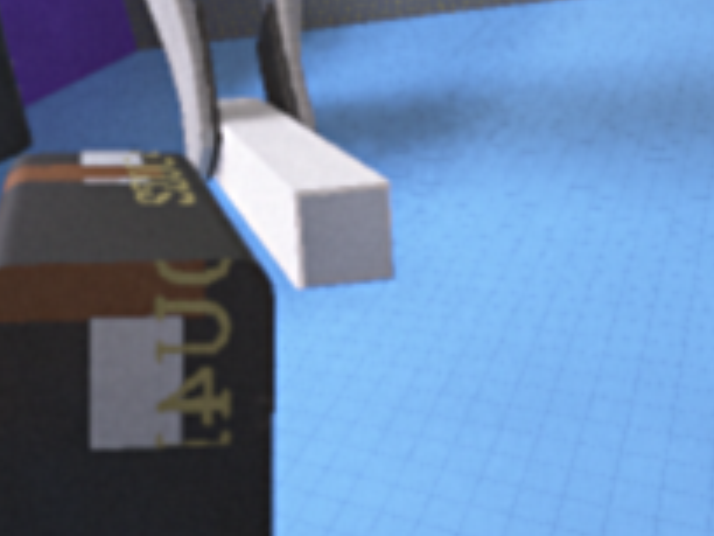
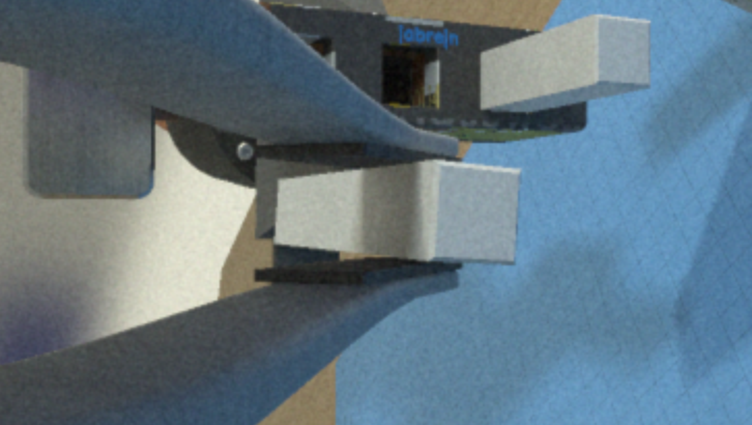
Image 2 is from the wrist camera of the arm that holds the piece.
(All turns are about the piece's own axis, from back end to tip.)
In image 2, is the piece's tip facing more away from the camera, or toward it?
away
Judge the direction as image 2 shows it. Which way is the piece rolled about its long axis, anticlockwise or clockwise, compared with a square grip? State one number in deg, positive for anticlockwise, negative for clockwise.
-4
